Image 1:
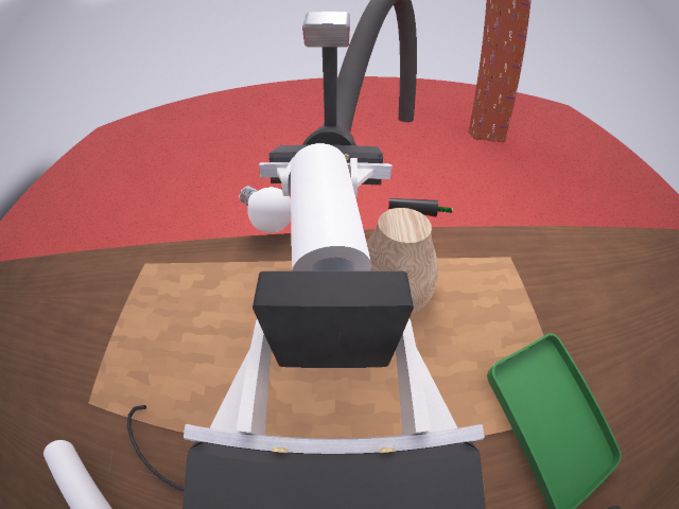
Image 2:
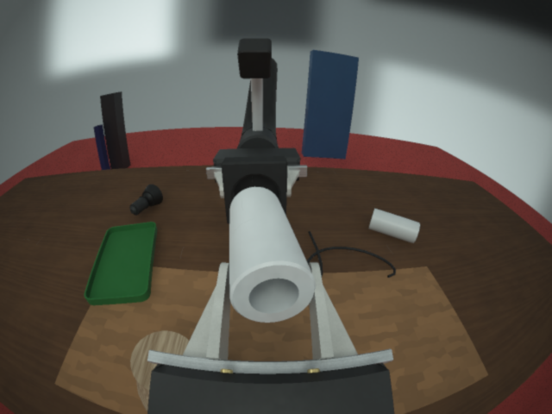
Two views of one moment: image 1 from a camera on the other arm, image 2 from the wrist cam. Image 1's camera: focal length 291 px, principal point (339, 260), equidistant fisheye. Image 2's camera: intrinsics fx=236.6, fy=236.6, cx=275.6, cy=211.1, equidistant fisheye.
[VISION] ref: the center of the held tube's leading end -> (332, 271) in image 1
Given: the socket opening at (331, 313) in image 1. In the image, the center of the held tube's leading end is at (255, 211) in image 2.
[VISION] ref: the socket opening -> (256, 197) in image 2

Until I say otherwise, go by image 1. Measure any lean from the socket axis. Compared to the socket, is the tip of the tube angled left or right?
Right.
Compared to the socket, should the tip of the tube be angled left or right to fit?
Left.
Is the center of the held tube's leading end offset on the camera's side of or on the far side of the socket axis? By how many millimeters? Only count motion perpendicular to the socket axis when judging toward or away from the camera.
0 mm
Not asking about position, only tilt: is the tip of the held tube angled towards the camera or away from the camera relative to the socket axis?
Away
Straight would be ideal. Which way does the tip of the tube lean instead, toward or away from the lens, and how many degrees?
Away from the lens, 4°
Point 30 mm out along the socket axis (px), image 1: (332, 262)
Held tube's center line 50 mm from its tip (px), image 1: (323, 203)
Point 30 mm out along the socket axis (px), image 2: (255, 215)
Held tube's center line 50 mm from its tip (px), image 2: (263, 247)
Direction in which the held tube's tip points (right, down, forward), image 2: [-0.17, -0.43, 0.89]
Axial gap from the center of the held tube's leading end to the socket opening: 24 mm
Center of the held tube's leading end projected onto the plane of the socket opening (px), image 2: (256, 197)
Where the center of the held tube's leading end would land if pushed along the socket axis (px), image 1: (331, 313)
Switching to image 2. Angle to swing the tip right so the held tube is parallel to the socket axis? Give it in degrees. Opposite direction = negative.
6
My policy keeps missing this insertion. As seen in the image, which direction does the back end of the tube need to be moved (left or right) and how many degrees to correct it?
Left, 6 degrees
